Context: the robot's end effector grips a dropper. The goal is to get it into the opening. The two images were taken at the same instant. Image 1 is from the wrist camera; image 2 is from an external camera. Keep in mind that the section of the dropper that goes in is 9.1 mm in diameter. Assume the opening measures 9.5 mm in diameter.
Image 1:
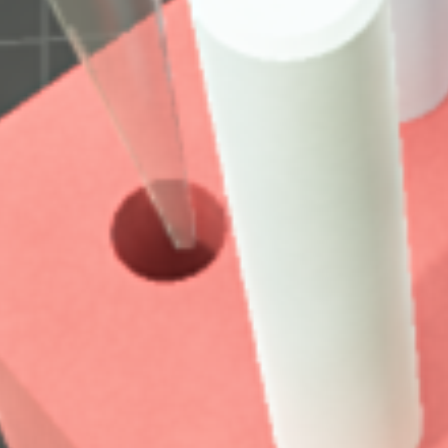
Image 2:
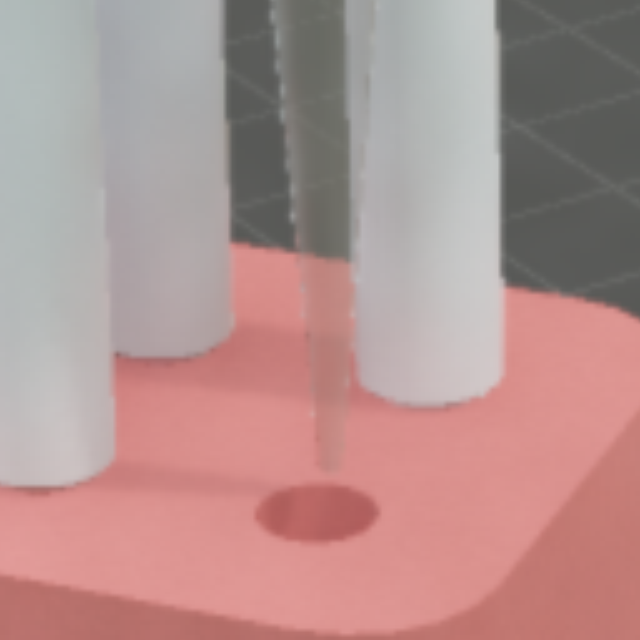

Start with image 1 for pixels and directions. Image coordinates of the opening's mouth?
(168, 230)
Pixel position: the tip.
(185, 239)
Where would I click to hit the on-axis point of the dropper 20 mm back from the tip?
(145, 117)
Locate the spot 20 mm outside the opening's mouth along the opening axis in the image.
(139, 110)
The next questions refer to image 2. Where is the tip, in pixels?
(330, 468)
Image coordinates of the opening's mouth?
(317, 513)
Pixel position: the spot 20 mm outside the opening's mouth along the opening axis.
(309, 280)
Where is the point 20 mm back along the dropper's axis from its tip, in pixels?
(327, 240)
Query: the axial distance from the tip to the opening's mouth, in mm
2.6
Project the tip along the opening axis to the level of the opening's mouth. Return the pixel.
(331, 497)
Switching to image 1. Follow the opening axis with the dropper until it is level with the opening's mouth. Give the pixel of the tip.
(188, 253)
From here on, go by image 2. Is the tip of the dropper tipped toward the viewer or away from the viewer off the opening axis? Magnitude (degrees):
2 degrees away
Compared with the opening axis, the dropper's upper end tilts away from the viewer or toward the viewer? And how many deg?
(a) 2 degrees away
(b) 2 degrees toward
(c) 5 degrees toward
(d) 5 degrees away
b
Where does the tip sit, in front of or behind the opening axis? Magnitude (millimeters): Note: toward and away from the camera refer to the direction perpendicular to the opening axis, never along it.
2.5 mm behind
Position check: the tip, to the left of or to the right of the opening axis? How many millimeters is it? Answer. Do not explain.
1.1 mm right
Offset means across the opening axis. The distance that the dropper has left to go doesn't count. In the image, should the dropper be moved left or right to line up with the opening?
Left
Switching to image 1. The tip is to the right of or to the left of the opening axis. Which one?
Right
